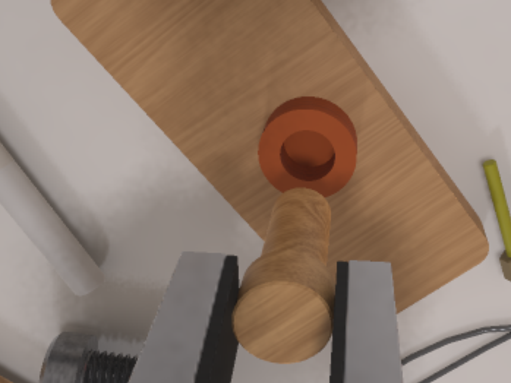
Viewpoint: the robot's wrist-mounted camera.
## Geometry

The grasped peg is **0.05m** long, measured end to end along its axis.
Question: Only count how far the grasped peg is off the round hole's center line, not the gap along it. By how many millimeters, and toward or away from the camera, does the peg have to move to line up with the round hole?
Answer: 8 mm toward the camera.
